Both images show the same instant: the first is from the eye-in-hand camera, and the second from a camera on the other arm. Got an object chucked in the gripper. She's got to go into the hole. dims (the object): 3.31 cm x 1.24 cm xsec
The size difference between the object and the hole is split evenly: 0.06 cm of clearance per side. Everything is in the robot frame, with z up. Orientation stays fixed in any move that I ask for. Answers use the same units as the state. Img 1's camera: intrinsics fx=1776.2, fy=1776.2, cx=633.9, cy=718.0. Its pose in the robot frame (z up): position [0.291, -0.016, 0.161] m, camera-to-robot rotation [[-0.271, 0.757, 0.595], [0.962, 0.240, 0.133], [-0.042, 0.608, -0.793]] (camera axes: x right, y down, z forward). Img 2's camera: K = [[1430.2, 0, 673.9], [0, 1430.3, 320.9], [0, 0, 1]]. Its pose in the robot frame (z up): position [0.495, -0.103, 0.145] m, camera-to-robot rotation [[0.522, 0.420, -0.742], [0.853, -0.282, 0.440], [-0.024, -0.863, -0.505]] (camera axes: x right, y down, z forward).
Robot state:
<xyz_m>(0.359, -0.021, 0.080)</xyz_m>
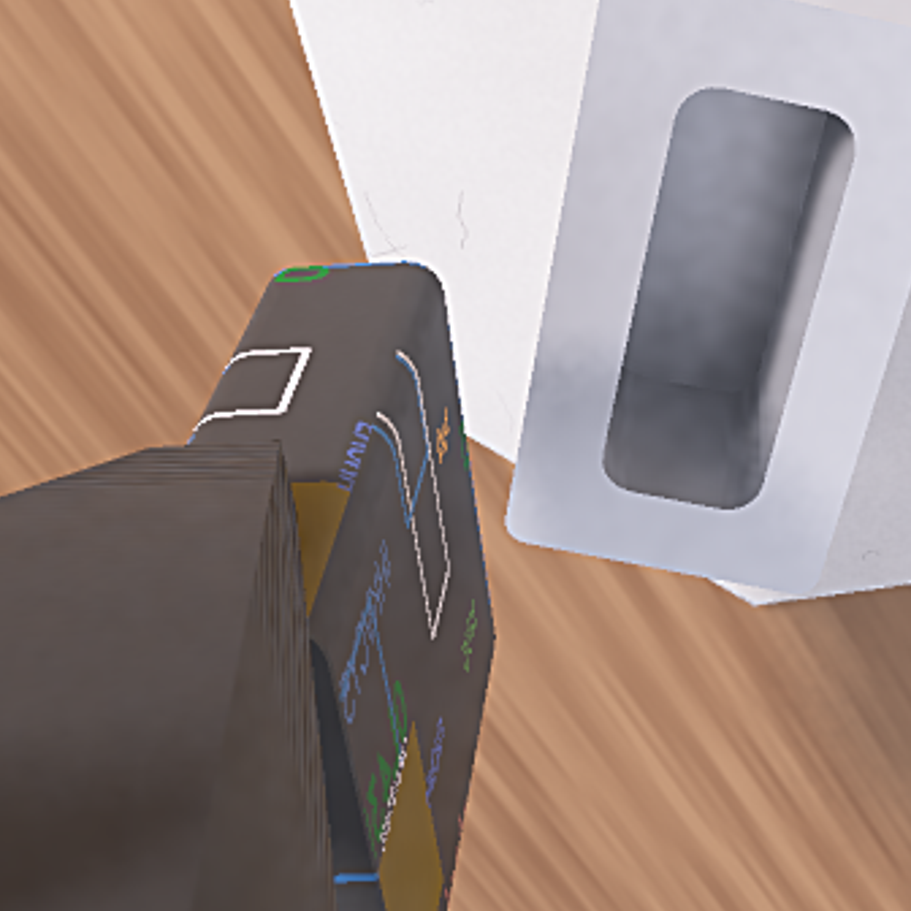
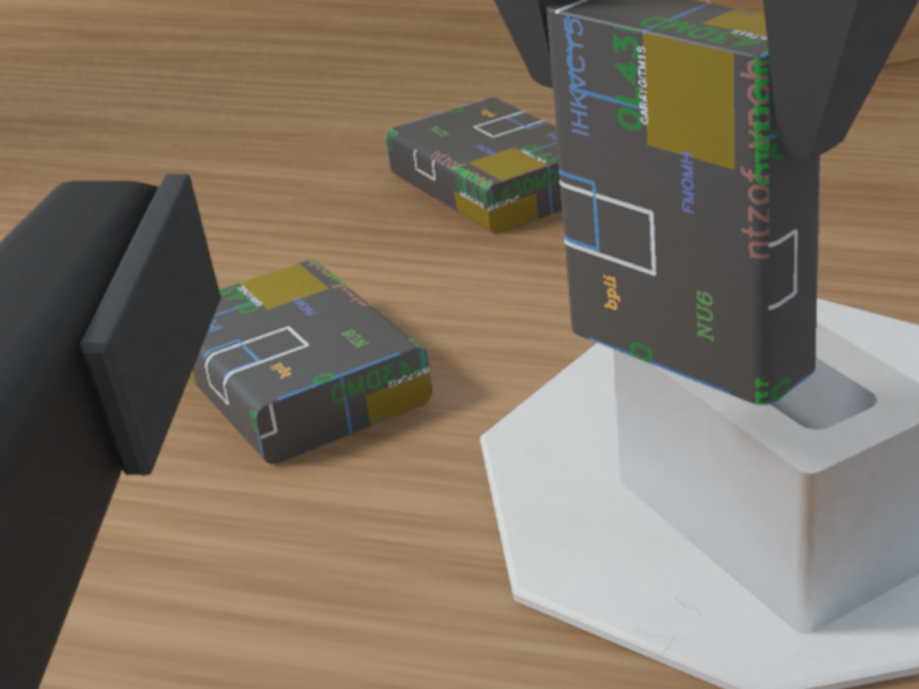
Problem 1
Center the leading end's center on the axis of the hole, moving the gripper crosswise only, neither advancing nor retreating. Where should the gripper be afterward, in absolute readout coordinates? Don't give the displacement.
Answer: (0.347, 0.001, 0.080)
